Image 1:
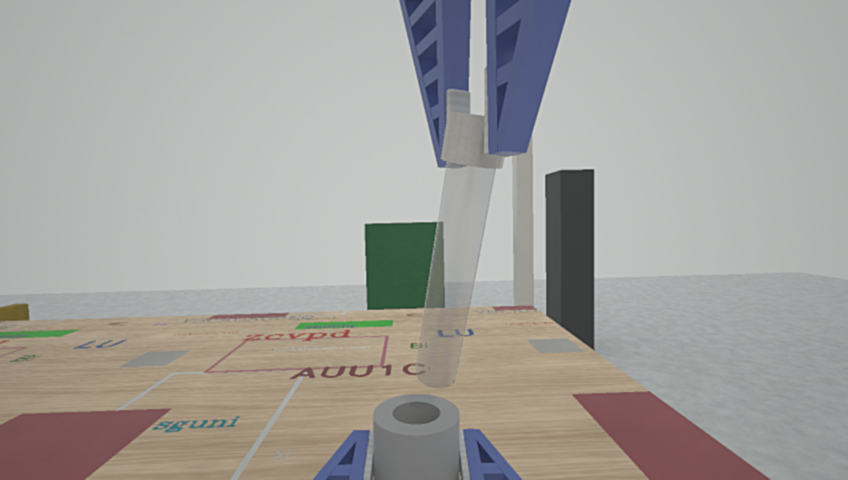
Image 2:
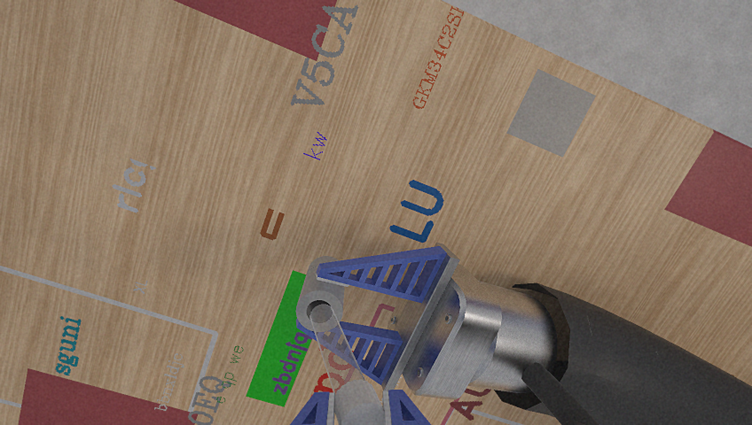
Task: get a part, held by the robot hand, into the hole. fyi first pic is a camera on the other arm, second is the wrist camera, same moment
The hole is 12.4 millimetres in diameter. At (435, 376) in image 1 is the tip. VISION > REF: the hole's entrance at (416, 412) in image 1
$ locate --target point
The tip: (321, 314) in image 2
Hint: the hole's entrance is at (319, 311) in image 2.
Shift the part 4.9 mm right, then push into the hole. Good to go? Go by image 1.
No. That move goes the wrong way. Tilt the part's back end 8° left and 14° farther from the camera, pivoting on its tip. Move the part 4.9 mm left. Then slide it straight in.
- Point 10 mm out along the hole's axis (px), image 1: (416, 374)
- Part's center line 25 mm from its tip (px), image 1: (450, 286)
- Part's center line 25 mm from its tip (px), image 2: (333, 345)
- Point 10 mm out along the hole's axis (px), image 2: (317, 323)
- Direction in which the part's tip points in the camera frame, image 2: [-0.31, -0.22, 0.92]
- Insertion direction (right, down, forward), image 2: [-0.04, -0.26, 0.96]
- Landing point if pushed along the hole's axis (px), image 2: (323, 303)
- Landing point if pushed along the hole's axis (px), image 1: (435, 412)
